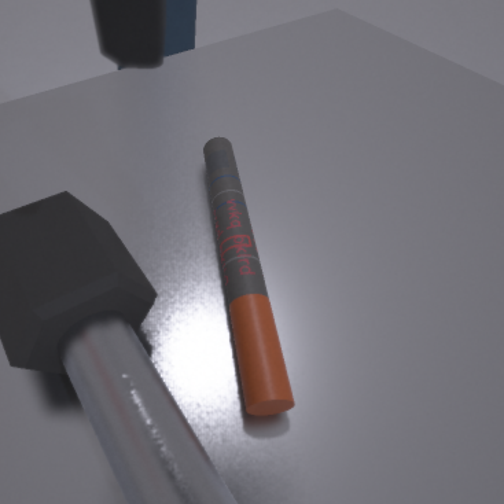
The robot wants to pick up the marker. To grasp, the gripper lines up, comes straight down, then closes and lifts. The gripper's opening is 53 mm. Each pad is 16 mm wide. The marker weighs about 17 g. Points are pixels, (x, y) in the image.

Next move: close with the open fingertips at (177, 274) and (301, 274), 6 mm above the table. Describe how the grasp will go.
It's held firmly, and lifts cleanly.
